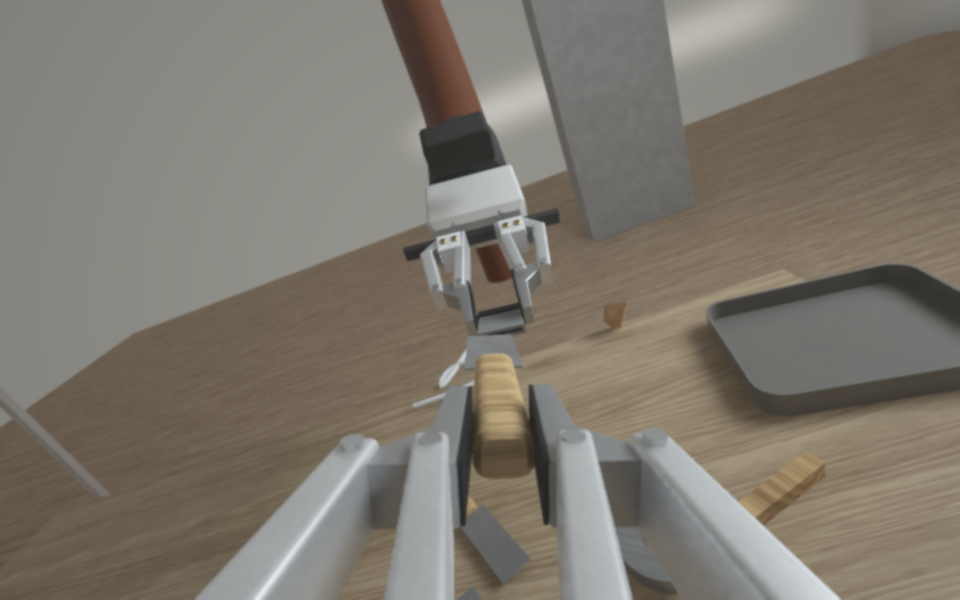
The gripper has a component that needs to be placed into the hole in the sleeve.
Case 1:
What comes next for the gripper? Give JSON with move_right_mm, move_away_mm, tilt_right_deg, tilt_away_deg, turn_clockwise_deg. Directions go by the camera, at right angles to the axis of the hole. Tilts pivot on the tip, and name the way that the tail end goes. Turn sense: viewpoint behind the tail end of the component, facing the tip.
{"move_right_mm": 6.4, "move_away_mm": 2.7, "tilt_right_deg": -2, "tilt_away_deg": 4, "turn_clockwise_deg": -11}
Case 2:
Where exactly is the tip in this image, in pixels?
(489, 335)
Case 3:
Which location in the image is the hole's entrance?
(501, 333)
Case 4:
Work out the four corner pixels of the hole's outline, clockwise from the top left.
(480, 336), (522, 326), (522, 330), (481, 339)
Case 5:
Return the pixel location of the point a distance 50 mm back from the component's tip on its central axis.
(492, 360)
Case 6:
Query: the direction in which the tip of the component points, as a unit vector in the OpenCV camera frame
[0.00, -0.13, 0.99]
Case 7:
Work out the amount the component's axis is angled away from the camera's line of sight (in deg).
12.0°
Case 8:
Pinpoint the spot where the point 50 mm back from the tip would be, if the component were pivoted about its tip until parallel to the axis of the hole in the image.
(488, 369)
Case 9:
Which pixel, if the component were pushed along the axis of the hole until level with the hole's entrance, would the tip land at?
(490, 328)
